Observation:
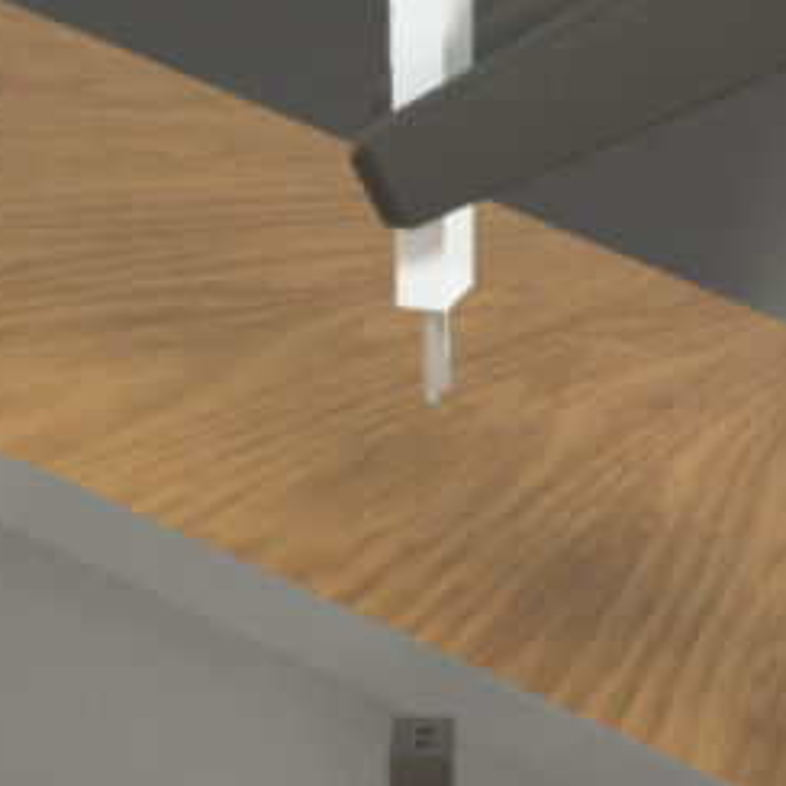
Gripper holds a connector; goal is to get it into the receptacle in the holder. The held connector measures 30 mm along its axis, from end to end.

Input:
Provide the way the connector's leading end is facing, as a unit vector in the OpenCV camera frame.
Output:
[-0.02, 0.84, 0.54]

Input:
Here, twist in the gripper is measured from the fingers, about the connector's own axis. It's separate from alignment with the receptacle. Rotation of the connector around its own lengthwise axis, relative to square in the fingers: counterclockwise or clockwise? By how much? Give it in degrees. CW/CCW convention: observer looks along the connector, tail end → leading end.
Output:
Hard to tell from this view: somewhere between 27° clockwise and 7° counterclockwise. I'd look again from closer, or from another side.

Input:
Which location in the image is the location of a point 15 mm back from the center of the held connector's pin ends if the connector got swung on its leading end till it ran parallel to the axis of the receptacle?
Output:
[435, 186]

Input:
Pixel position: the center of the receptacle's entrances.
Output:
[422, 736]

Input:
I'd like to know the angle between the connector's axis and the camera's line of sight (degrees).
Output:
68

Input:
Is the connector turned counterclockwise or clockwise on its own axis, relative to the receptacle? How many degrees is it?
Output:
Unclear from this view: probably between 39° clockwise and 5° clockwise. A closer look or another angle would help.

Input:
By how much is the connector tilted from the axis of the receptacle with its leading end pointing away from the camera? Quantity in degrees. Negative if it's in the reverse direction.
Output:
9

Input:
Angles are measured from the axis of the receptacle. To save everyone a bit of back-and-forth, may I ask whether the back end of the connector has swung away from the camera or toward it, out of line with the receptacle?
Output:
Toward

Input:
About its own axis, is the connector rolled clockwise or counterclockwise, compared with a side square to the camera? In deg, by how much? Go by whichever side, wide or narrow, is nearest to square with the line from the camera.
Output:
Can't tell exactly from this view: probably between 44° clockwise and 10° clockwise. I'd look again from closer, or from another side.

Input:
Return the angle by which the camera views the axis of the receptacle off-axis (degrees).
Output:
65

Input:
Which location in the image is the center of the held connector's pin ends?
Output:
[437, 395]
